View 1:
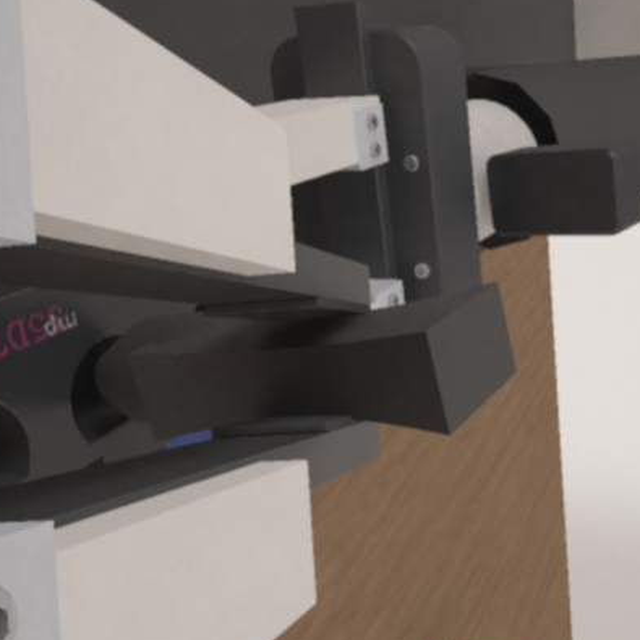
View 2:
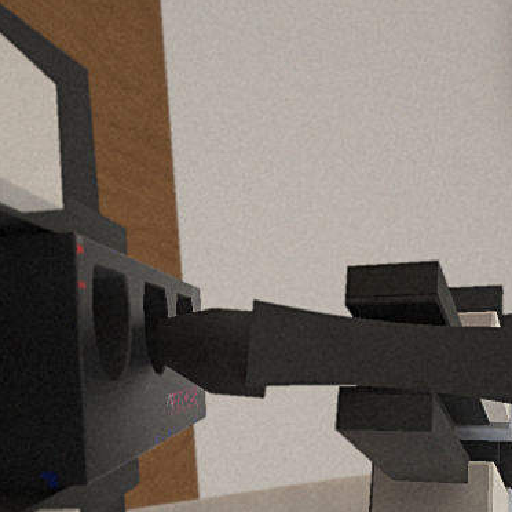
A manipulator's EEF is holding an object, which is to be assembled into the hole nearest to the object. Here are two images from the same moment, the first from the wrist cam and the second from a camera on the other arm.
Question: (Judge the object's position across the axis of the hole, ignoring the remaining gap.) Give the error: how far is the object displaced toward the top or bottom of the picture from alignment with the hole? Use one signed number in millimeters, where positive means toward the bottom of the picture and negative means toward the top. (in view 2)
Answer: +3.5 mm

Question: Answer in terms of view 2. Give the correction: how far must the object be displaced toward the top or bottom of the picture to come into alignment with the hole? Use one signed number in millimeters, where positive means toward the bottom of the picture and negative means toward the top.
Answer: -3.5 mm

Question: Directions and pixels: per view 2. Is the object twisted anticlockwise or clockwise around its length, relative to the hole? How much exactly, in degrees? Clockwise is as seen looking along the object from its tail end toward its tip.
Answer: 0.0°

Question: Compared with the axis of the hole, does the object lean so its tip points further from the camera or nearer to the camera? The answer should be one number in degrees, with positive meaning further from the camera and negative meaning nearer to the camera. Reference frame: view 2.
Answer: -1.3

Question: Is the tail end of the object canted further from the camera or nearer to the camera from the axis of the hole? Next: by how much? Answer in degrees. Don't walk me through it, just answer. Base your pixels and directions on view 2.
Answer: Further, 1.3°

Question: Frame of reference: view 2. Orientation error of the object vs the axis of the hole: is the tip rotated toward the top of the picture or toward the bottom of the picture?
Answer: Up

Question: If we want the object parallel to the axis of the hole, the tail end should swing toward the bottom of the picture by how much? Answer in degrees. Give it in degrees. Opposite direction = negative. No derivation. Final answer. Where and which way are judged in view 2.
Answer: -7.8

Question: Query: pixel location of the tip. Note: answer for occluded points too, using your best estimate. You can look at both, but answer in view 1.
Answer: (118, 376)

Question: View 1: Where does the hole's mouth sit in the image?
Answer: (118, 392)

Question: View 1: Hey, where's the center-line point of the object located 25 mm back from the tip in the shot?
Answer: (216, 370)

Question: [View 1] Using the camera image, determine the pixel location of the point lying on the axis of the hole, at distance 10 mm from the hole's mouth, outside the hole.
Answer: (158, 396)

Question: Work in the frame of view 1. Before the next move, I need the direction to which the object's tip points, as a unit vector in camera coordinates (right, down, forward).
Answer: [-0.90, 0.06, 0.44]

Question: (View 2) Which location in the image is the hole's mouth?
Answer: (156, 318)

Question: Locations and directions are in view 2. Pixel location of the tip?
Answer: (162, 335)

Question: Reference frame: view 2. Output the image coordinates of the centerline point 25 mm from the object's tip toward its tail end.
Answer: (282, 345)

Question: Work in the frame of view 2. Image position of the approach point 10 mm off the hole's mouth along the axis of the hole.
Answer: (204, 316)

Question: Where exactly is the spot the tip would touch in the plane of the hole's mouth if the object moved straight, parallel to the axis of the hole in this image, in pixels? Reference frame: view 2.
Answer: (157, 336)

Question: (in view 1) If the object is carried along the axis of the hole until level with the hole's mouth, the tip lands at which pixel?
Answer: (114, 376)
